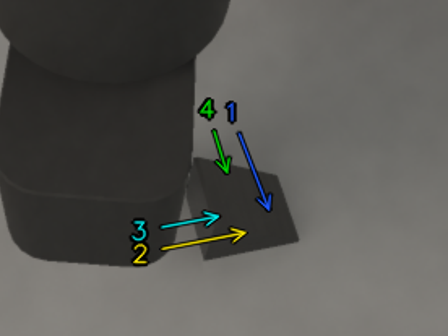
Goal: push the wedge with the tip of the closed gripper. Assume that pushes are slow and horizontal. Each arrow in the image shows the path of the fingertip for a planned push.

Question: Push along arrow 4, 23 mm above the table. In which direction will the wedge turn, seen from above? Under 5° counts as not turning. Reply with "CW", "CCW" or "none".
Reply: none
